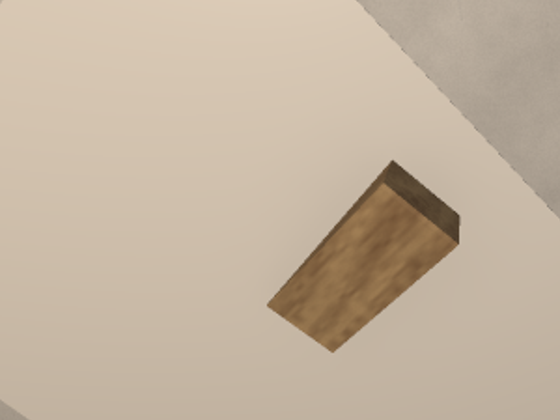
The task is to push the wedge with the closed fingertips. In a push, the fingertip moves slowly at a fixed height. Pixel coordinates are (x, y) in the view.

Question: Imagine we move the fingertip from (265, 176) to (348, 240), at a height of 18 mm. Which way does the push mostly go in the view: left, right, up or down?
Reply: right

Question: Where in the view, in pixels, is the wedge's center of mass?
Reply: (375, 251)

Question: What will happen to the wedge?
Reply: It slides along with almost no turn.
